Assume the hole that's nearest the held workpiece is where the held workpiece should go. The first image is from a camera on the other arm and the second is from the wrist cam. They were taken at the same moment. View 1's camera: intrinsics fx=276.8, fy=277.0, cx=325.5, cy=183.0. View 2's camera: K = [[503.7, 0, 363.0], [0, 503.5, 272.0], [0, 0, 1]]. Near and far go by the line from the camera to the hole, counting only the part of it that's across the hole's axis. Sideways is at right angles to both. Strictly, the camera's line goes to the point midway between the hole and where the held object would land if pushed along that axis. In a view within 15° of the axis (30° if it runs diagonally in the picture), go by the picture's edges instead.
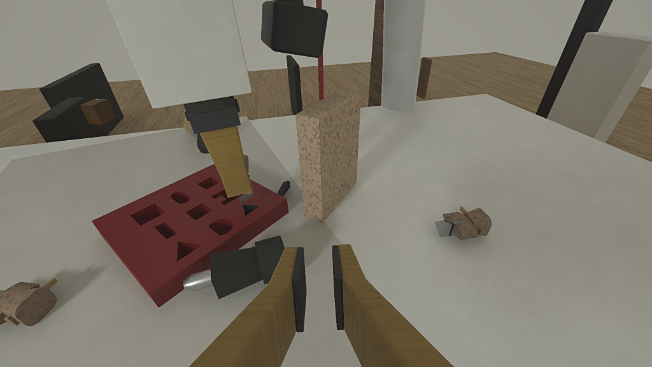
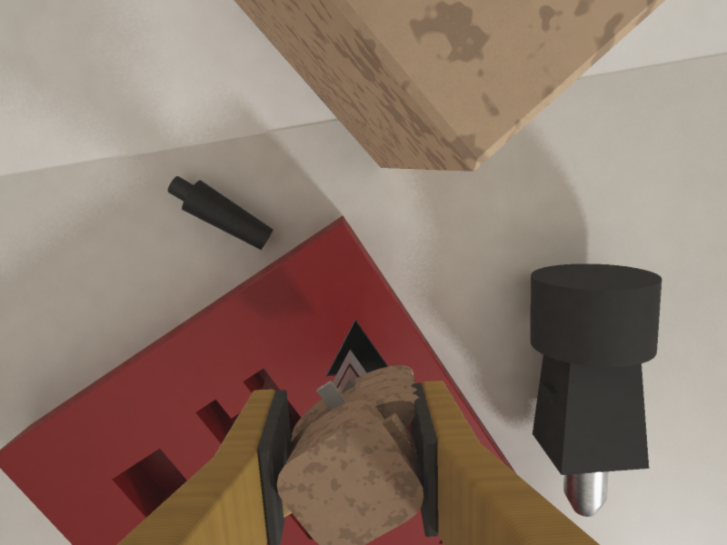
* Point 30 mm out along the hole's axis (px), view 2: [362, 419]
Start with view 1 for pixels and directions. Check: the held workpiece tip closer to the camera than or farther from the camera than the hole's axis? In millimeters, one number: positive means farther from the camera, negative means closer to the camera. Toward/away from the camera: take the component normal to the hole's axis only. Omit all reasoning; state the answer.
1.6
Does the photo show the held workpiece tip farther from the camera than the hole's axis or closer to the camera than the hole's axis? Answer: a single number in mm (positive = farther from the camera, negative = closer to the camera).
1.6
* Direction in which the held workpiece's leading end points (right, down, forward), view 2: [-0.02, -0.25, 0.97]
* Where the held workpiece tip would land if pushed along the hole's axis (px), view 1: [246, 207]
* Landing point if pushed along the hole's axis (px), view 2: [351, 363]
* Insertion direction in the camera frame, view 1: [0.02, 0.82, 0.57]
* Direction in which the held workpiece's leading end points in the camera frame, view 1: [0.07, 0.82, 0.57]
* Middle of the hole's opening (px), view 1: [249, 208]
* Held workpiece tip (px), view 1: [244, 198]
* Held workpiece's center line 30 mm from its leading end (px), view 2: [351, 466]
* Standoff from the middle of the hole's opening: 9.2 mm
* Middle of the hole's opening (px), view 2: [357, 355]
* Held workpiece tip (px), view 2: [352, 379]
